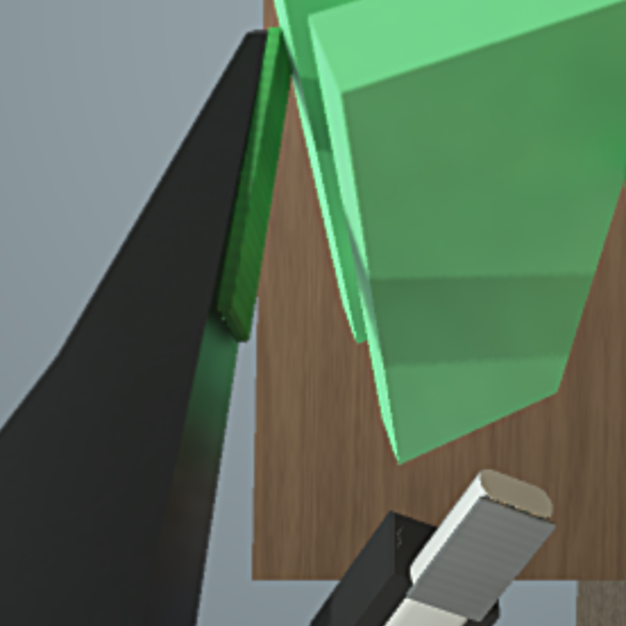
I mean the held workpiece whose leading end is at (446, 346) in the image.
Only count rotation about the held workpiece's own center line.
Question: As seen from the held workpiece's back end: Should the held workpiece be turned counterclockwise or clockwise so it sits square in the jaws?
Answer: Clockwise
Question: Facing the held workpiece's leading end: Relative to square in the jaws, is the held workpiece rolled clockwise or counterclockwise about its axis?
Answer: Clockwise
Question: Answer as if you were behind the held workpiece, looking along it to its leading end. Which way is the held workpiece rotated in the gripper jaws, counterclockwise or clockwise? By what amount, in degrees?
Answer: Counterclockwise, 23.2°
